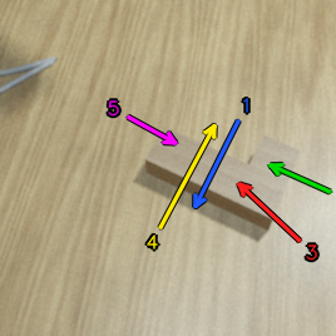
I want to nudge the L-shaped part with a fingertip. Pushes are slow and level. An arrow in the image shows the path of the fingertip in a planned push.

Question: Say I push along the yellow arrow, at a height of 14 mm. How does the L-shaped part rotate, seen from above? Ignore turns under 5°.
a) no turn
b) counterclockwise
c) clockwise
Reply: c
